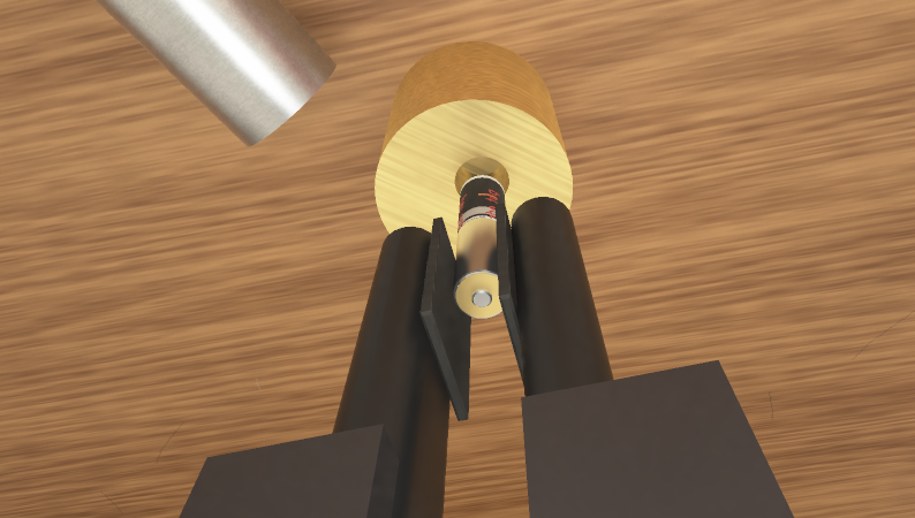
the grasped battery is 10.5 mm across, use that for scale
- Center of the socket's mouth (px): (482,181)
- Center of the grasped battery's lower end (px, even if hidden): (482,195)
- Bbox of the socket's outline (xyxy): [454, 157, 509, 205]
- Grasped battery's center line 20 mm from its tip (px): (482,234)
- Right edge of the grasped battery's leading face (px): (503,194)
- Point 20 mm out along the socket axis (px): (483,223)
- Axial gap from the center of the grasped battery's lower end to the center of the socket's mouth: 6.6 mm
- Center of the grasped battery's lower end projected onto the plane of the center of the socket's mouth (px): (481,182)
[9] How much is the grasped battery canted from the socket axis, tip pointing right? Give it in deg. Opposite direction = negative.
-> 1
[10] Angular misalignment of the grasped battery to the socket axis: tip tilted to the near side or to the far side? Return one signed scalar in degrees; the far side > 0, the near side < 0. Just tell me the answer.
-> 4
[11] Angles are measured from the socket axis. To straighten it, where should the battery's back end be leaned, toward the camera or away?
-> It should be leaned away from the camera.
